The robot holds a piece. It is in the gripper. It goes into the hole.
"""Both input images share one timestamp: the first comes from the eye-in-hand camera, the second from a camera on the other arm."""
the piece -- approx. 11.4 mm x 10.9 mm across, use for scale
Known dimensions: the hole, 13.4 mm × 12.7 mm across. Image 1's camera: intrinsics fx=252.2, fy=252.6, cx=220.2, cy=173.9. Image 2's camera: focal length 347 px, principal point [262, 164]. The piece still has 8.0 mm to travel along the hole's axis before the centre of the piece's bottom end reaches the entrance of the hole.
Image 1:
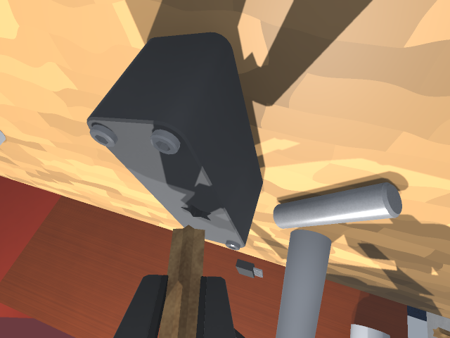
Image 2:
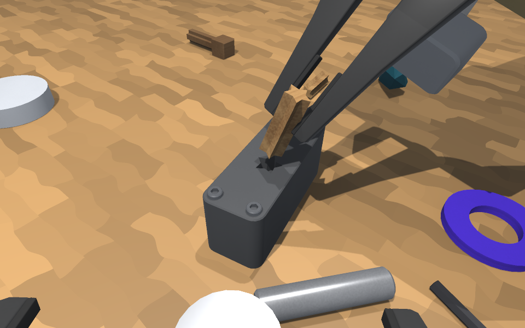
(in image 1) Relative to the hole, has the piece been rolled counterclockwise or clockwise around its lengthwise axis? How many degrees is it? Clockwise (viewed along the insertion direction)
17° clockwise

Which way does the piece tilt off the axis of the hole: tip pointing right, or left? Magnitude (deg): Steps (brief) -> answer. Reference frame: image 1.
Tip at [189, 231]
30 mm back along its center line: [180, 328]
If it were straight, that would be at [152, 322]
The difference has a component of 27.2 px right
At about 3.32 px/mm, that's 27.2 / 3.32 = 8.2 mm
Its rear end leans asin(8.2 / 30) = 16° that way, so its tip points left
=> 16° left

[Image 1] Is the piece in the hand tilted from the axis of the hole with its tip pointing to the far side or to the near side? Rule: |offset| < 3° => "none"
far side
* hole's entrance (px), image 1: [197, 212]
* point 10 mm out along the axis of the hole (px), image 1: [187, 237]
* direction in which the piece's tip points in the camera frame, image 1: [0.02, -0.82, 0.57]
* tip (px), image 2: [271, 150]
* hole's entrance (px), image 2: [268, 163]
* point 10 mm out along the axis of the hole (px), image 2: [269, 147]
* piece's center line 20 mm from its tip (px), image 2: [285, 119]
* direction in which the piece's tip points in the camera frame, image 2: [-0.30, 0.63, 0.72]
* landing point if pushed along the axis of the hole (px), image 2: [270, 162]
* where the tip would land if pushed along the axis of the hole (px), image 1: [197, 211]

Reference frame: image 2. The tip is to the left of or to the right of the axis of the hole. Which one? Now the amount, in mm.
0.8 mm right
